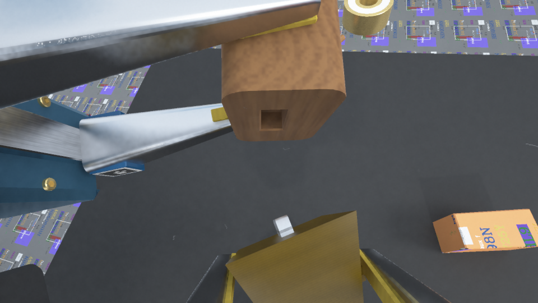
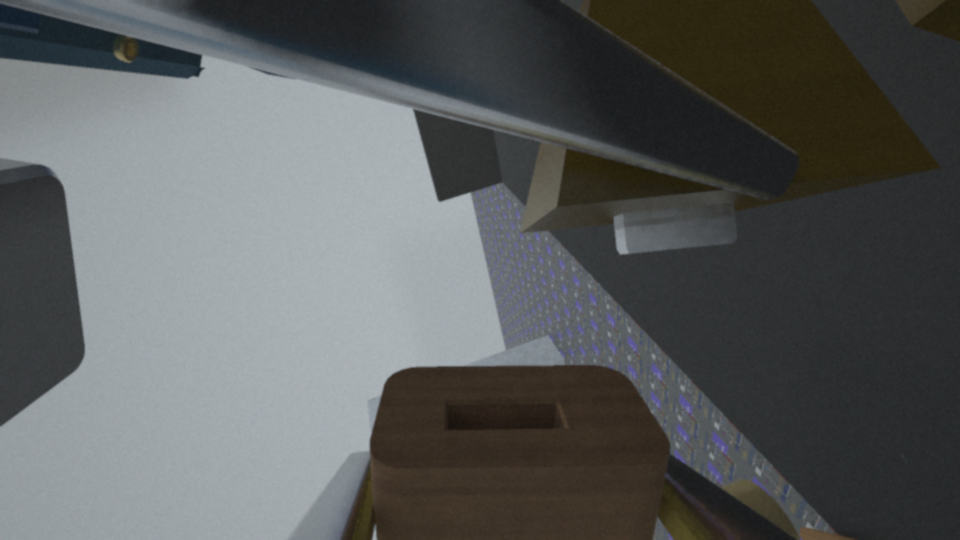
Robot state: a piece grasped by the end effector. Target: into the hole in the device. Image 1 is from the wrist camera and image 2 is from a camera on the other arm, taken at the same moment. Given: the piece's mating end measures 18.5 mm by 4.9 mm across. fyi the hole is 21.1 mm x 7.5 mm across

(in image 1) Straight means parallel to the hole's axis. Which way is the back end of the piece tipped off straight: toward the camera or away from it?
The back end is tipped toward the camera.
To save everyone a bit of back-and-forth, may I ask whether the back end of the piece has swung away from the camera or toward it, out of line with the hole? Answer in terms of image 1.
Toward
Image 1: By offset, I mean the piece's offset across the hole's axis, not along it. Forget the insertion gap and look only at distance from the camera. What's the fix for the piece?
Move it toward the camera.
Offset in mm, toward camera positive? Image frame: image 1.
-28.6 mm
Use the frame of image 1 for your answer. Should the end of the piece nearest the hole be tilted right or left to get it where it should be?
right
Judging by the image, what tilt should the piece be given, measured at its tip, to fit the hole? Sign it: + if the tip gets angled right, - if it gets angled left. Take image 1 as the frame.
19.6°
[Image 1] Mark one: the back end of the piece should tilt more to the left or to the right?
left
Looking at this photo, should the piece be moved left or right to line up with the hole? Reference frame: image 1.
It should be moved left.
